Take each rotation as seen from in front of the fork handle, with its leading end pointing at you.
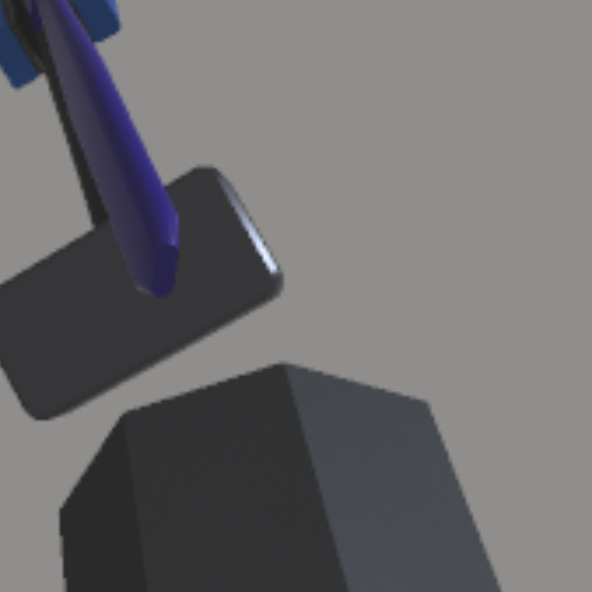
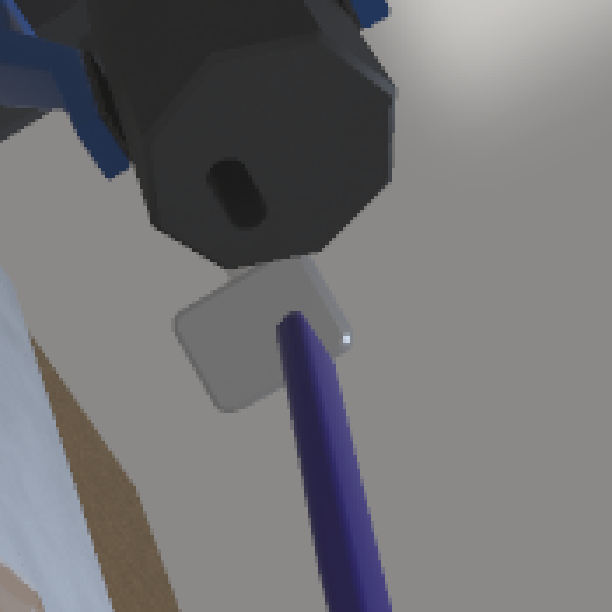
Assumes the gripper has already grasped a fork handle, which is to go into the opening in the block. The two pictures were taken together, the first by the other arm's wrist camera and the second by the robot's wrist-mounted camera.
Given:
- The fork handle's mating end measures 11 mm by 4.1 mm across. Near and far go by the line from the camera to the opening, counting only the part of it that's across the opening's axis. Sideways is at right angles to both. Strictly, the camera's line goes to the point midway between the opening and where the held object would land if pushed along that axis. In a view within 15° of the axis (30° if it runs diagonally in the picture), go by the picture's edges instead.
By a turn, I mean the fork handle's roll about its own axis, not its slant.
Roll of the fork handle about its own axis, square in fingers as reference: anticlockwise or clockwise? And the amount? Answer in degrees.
32° clockwise
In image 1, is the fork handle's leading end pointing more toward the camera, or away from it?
toward
